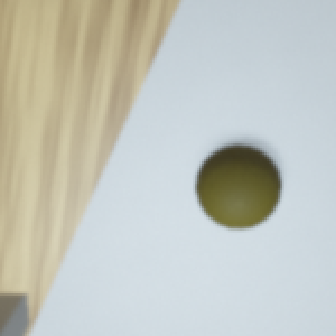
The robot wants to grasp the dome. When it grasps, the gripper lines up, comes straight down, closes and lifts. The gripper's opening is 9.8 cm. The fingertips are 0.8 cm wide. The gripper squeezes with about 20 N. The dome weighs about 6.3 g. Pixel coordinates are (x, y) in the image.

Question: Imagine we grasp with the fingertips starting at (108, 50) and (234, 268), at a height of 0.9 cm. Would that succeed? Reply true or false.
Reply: false
